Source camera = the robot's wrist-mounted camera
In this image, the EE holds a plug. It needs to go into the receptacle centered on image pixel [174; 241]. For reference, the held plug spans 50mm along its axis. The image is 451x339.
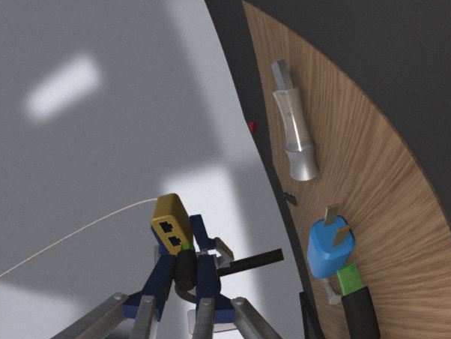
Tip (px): [187, 248]
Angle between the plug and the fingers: 3.9°
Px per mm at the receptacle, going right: 1.2
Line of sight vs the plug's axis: 27.7°
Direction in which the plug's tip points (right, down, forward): [0.00, -0.05, 1.00]
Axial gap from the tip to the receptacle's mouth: 10 mm
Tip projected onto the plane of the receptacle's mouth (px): [188, 239]

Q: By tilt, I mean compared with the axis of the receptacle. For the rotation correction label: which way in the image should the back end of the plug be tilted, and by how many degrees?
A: Right, 1.5°

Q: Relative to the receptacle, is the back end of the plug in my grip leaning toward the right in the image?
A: No

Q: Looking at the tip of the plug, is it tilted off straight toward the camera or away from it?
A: Away

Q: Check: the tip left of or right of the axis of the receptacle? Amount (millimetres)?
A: 12 mm right

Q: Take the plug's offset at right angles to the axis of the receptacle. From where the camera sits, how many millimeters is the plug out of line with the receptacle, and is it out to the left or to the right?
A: 12 mm, to the right

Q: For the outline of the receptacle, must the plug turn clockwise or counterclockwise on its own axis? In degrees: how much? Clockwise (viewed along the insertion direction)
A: 1.6° counterclockwise

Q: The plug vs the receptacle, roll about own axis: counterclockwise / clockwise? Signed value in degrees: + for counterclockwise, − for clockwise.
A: -1.6

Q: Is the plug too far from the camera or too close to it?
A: Too close to the camera, by 4 mm.

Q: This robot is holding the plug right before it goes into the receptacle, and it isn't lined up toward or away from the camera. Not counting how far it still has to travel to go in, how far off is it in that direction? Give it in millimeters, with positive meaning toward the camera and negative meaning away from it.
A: +4 mm
